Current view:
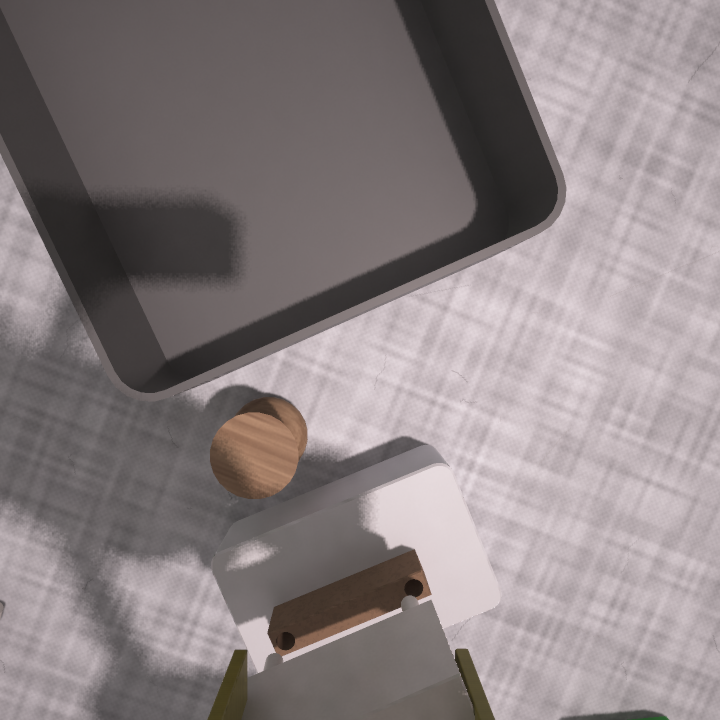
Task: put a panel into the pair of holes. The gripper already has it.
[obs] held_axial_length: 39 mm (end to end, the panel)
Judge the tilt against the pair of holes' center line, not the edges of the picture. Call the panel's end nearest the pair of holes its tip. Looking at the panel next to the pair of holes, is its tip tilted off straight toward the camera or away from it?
Its tip is tilted off away from the camera.
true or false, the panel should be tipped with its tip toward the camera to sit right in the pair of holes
true
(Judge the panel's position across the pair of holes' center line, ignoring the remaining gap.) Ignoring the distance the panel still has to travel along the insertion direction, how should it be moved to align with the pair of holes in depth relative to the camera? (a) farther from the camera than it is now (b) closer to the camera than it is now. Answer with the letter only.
b
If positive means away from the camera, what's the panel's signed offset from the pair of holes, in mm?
+1.3 mm
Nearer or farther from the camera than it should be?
farther
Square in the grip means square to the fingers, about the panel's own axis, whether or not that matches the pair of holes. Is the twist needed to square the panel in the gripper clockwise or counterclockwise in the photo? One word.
clockwise
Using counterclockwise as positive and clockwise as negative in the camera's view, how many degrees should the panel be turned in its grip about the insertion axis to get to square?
-22°
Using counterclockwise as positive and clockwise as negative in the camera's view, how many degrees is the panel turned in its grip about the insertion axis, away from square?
+22°
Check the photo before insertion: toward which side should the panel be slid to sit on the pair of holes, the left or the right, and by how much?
The right, 2.3 mm
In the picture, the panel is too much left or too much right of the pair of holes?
Too much left
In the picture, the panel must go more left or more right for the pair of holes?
More right
